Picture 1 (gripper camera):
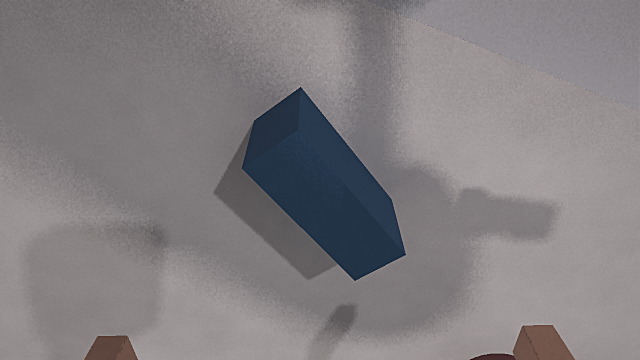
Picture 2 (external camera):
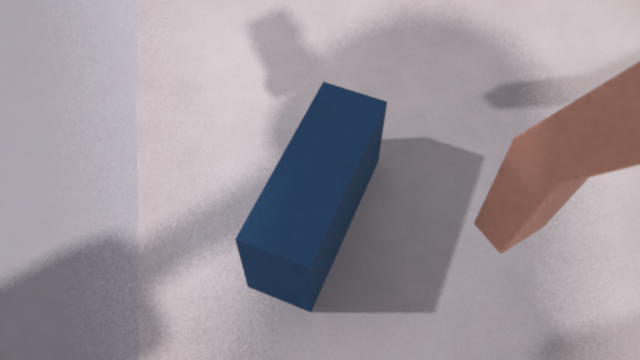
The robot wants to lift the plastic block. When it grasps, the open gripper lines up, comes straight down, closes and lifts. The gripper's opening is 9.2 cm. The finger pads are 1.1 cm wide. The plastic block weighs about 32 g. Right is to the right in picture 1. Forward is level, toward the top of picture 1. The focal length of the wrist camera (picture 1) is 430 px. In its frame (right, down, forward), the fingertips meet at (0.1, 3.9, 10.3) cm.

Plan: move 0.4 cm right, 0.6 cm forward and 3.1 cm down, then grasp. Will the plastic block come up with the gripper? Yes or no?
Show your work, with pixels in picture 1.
Open fingertips: (179, 243) and (494, 235)
Their height above the table: 4.0 cm
Way in: clear.
Between the pads: nothing. They close 0.9 cm short of it.
Answer: No

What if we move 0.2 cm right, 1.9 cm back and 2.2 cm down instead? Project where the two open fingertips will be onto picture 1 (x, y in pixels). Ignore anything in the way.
(181, 321) and (480, 314)
